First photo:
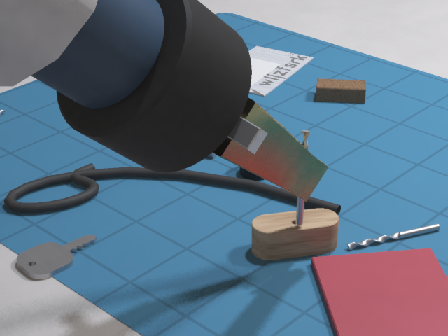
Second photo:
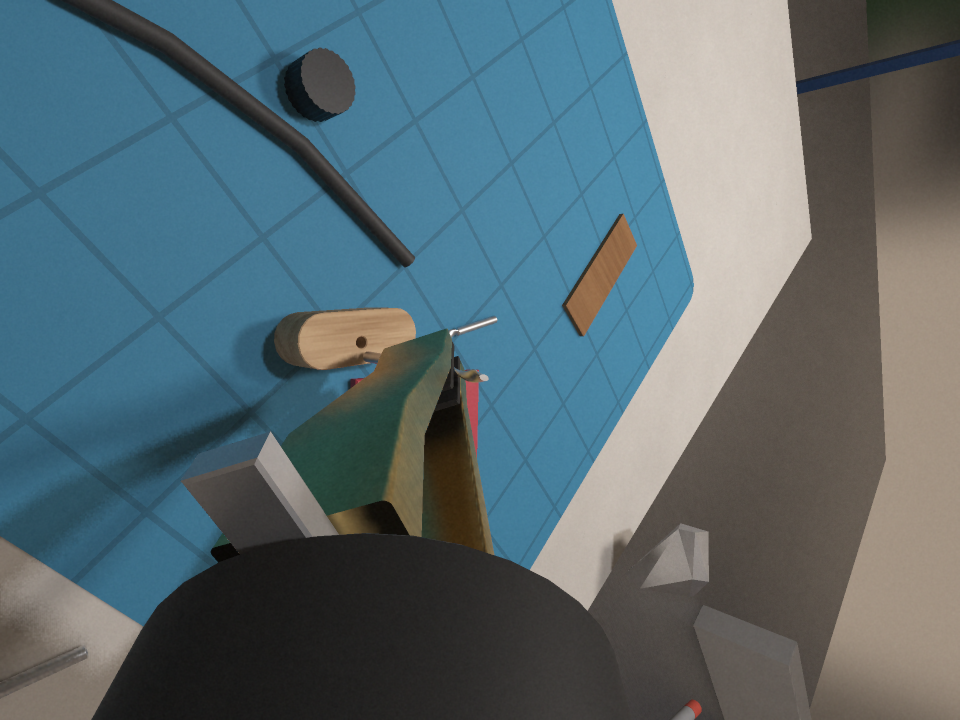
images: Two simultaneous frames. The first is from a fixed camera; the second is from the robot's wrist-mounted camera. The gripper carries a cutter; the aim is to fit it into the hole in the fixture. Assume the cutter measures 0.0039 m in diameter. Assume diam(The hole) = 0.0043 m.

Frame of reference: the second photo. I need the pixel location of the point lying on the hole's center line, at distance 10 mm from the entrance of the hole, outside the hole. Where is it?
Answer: (377, 344)

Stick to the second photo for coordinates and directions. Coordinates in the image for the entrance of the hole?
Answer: (361, 342)

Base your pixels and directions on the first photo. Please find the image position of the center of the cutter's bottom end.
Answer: (299, 223)

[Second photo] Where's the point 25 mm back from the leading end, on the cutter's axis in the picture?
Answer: (411, 364)

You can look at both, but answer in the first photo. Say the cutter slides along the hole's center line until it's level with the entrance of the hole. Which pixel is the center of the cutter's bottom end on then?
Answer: (299, 226)

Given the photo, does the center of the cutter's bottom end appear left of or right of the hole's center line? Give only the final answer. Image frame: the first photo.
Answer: right

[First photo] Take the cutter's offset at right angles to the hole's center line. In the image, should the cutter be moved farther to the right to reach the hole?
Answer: No

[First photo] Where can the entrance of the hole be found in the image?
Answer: (295, 221)

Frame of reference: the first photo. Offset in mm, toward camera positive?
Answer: 4.6 mm

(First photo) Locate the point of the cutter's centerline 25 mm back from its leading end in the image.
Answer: (302, 185)

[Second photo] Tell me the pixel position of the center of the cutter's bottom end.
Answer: (367, 356)

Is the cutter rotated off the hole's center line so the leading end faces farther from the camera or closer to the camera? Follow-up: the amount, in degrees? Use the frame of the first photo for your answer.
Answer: 2° farther

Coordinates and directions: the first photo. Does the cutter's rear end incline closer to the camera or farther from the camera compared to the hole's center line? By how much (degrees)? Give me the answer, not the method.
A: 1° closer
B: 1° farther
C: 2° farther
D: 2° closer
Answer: D

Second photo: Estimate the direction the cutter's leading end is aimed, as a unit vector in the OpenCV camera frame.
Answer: [-0.72, -0.11, 0.69]

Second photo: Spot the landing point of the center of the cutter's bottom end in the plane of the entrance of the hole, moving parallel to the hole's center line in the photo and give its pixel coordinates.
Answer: (364, 356)

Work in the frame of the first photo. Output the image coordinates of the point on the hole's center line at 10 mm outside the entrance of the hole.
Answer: (295, 206)

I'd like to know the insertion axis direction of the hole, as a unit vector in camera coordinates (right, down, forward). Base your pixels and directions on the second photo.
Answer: [-0.70, -0.08, 0.71]

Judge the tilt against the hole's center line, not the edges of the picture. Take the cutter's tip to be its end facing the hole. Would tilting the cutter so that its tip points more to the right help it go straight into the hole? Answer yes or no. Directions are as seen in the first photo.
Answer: yes

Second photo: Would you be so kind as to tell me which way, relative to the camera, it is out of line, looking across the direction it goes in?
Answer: Away from the camera

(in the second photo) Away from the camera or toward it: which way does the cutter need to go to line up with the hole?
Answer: toward
